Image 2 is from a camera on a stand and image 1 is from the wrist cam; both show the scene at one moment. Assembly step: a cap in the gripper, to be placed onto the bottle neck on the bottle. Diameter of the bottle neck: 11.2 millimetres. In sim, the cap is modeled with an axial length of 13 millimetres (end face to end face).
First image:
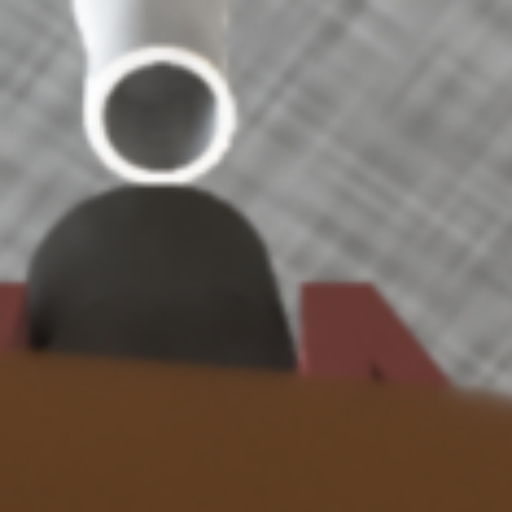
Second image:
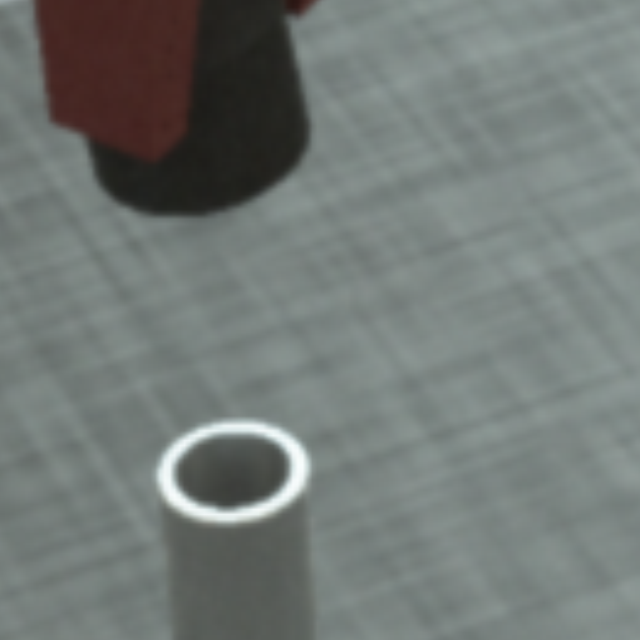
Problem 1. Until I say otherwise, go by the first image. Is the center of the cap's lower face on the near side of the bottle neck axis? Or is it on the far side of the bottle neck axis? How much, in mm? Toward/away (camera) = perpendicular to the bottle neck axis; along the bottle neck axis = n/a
far side, 1.2 mm
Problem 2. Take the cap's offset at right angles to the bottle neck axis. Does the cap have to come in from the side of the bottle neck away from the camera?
Yes
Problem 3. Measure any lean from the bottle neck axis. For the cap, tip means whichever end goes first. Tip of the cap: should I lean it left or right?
Right.
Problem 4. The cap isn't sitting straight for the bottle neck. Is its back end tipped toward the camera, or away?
Away
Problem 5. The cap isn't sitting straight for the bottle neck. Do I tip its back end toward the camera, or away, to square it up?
Toward
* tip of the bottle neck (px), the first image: (161, 117)
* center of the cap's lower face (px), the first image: (149, 290)
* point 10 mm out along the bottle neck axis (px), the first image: (164, 165)
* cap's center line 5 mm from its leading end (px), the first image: (156, 331)
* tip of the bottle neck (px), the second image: (232, 470)
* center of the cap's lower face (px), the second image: (202, 149)
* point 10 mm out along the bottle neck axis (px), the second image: (224, 366)
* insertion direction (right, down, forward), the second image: [0.03, 0.85, 0.53]
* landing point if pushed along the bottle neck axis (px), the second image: (227, 453)
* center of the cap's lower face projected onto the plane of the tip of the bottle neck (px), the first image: (142, 133)
